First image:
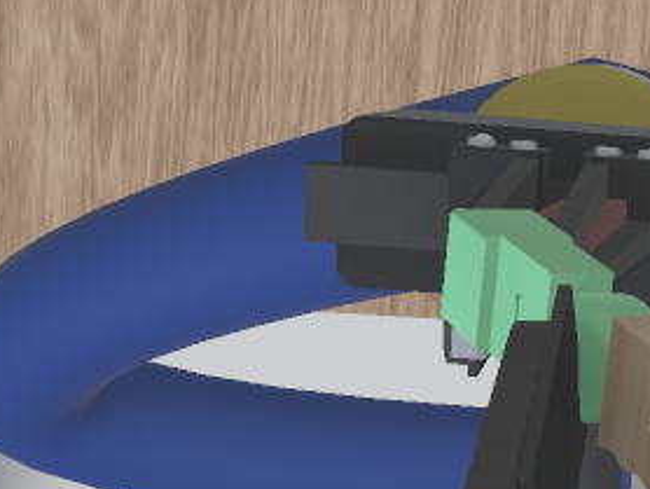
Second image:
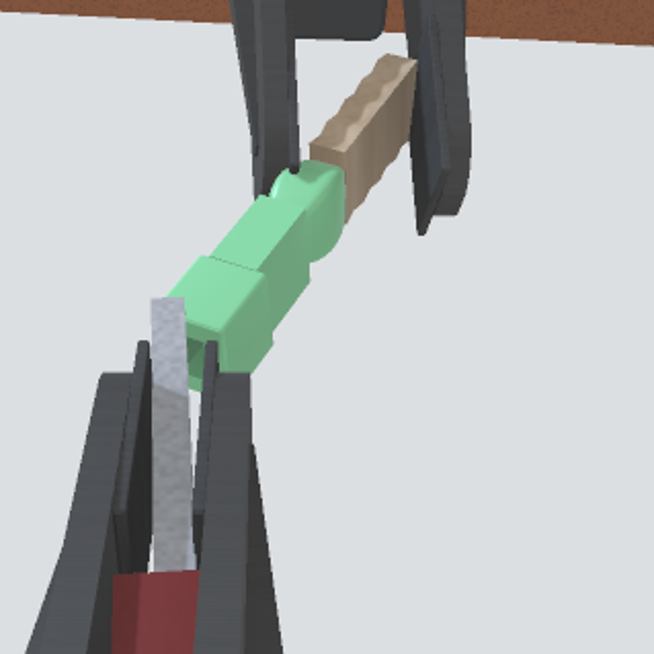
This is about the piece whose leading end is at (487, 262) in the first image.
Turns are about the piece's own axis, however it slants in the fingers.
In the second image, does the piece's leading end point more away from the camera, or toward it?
toward

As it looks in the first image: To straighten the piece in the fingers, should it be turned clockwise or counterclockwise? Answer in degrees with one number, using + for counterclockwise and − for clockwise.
10

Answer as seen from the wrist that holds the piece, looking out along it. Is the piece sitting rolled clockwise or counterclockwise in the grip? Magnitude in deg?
clockwise, 10°
